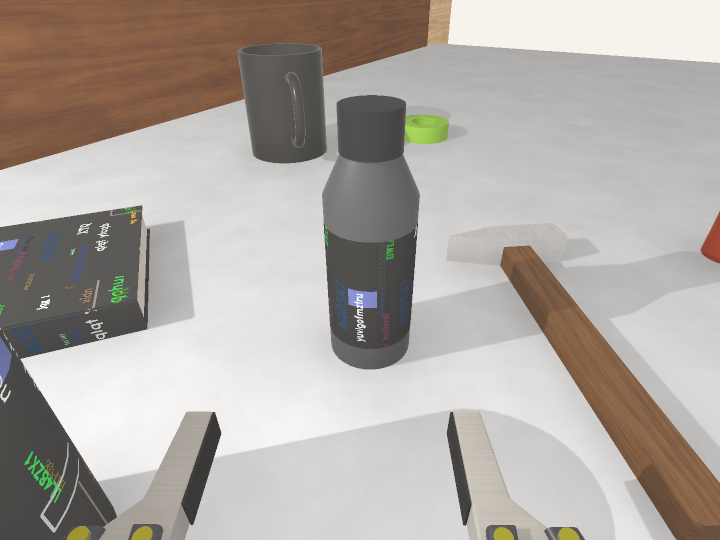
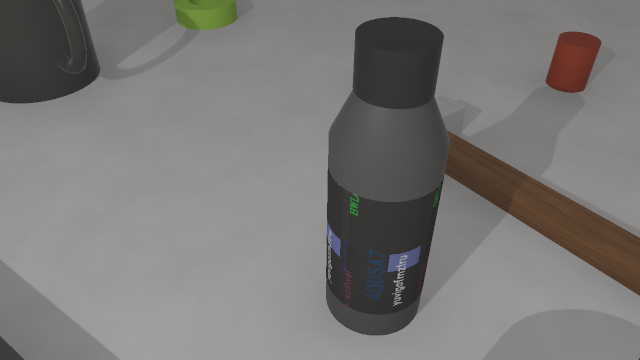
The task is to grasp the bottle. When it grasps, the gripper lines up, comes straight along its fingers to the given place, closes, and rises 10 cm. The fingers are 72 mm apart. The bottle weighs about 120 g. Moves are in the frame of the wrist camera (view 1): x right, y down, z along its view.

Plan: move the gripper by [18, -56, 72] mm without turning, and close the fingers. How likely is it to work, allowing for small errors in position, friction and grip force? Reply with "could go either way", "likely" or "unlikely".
could go either way

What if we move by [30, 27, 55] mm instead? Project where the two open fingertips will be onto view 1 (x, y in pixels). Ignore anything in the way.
[326, 439] and [490, 439]
